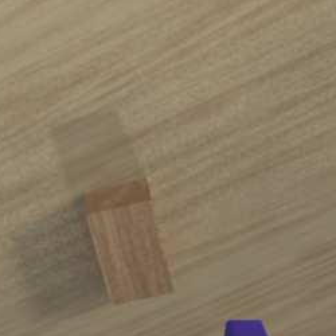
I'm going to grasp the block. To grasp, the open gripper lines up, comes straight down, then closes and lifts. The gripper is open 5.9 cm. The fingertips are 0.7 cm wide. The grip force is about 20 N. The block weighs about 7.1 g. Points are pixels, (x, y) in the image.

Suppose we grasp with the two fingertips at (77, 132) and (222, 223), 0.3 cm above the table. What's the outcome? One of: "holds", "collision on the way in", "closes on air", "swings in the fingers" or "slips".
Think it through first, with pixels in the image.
Way in: clear.
The fingers overlap it by 1.3 cm from their tips.
They meet a corner or a slope.
That's too steep for friction to hold.
Answer: slips
